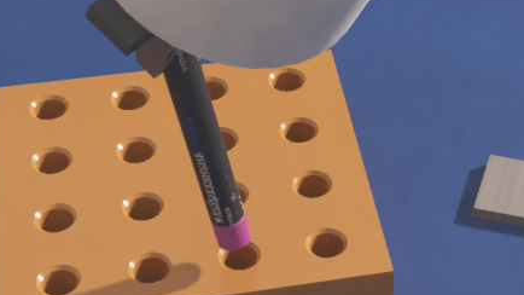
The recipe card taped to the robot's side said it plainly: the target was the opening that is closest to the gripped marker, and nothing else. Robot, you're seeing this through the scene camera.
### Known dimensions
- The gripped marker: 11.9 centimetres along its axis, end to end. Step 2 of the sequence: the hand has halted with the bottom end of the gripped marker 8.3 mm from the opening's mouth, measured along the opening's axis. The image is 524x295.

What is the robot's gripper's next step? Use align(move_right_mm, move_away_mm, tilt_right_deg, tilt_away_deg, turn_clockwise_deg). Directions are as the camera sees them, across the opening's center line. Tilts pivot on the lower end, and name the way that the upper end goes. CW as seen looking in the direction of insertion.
align(1.0, 1.1, 8, -4, 0)
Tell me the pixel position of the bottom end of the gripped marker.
(235, 240)
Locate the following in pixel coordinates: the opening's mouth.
(239, 255)
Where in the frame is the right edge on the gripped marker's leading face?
(248, 237)
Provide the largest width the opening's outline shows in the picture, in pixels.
35 px
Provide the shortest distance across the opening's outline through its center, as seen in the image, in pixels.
25 px
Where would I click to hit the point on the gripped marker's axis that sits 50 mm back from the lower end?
(199, 125)
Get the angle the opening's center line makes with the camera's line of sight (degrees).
43.9°
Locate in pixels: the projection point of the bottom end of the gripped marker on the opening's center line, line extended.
(237, 238)
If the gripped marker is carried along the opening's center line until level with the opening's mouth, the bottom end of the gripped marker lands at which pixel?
(236, 257)
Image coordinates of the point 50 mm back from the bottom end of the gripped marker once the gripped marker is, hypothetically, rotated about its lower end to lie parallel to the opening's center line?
(222, 128)
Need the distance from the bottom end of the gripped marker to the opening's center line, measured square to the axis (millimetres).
1.5 mm
